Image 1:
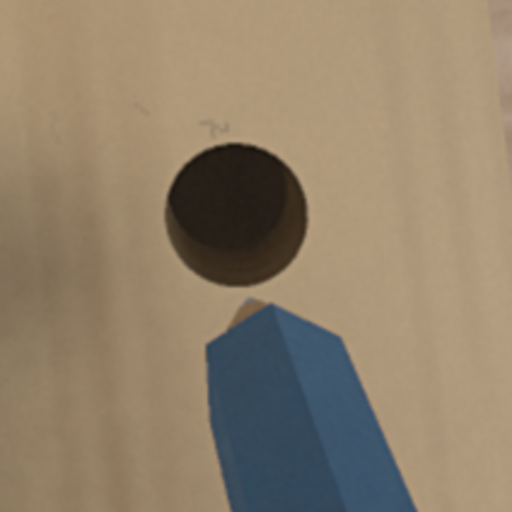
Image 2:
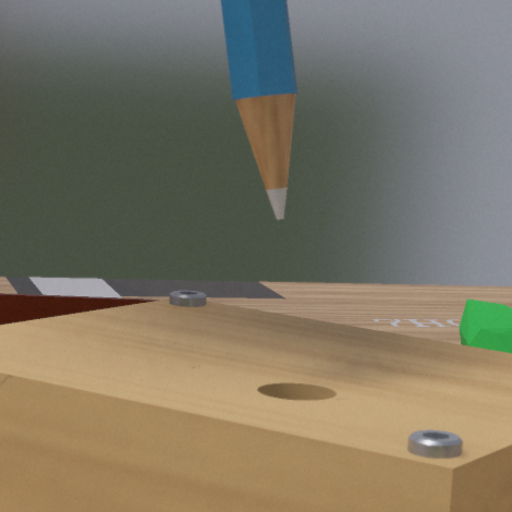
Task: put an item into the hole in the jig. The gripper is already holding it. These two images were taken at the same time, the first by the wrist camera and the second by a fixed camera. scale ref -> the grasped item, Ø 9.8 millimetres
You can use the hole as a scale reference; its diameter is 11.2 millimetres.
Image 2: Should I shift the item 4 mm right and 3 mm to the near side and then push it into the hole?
No. Swing the item's rear end 10° right and 4° to the near side, pivoting on its leading end. Then make that move, and push it straight in.
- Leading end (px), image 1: [250, 304]
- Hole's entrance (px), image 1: [236, 215]
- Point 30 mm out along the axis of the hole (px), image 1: [245, 239]
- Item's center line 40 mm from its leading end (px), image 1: [317, 507]
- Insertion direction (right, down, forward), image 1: [0.08, 0.12, 0.99]
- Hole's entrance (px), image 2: [297, 391]
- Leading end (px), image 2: [280, 219]
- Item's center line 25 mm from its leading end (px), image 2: [258, 40]
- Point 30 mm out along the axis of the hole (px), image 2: [311, 179]
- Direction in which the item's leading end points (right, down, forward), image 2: [0.11, 0.99, 0.08]
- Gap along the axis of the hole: 24 mm
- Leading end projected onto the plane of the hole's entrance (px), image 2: [269, 386]
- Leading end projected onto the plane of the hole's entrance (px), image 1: [242, 276]
